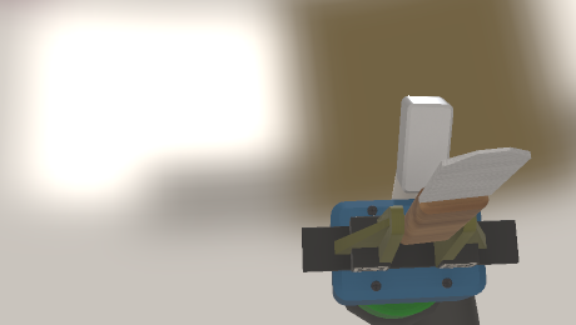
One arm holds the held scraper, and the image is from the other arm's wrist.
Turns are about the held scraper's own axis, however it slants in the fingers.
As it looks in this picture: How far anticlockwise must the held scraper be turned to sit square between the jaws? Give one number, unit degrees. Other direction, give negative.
-4

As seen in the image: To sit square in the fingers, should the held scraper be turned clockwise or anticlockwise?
Clockwise
